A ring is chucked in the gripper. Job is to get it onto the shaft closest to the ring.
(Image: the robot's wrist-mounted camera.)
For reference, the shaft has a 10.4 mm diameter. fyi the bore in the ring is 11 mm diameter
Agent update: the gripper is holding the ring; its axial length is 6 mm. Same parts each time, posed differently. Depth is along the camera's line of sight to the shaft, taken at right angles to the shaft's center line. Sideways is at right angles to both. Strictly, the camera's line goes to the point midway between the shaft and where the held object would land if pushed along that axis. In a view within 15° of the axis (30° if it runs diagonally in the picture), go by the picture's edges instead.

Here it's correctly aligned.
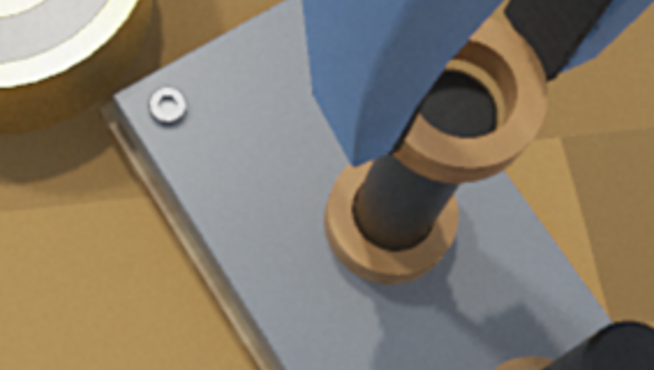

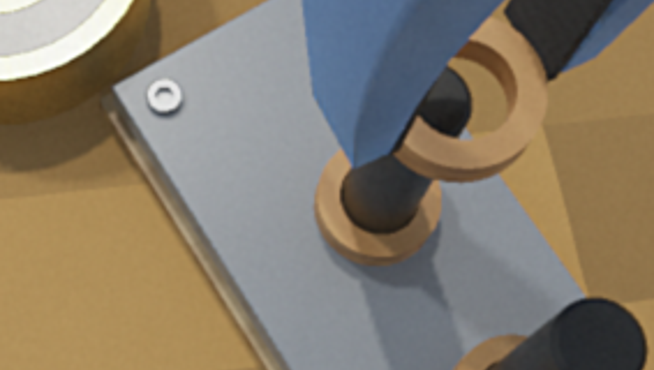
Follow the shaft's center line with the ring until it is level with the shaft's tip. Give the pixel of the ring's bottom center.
(439, 133)
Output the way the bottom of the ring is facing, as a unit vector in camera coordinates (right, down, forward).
[0.05, 0.31, 0.95]
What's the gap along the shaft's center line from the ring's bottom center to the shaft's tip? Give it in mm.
8.6 mm
